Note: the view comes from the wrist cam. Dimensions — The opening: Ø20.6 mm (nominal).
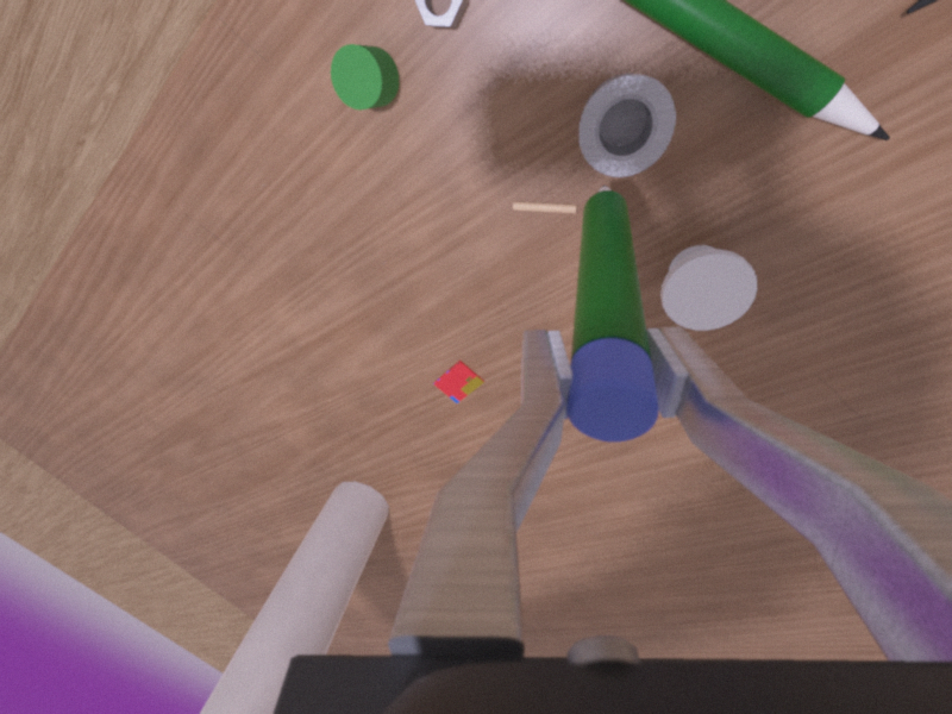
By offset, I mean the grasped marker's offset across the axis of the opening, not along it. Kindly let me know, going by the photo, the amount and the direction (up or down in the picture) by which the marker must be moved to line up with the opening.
Up, 22 mm
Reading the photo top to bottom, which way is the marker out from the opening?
Toward the bottom
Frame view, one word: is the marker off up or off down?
down
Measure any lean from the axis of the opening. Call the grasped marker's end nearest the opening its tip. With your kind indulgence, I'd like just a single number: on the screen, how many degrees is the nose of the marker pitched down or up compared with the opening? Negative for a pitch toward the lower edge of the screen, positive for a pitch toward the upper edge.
+4°
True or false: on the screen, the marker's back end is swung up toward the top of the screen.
False
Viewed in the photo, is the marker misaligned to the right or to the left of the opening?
Left
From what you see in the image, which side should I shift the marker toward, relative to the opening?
The right
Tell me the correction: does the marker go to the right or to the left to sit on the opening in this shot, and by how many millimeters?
To the right, 4 millimeters
